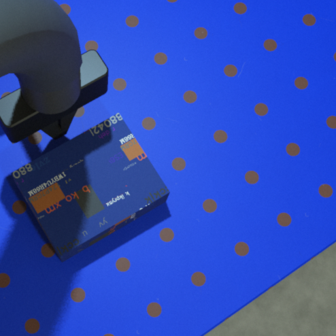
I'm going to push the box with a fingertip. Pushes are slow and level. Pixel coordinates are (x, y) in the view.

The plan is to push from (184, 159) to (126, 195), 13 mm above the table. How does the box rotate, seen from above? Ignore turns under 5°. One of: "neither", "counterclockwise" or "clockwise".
clockwise

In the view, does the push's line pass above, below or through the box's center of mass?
Below it

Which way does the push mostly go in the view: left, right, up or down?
left
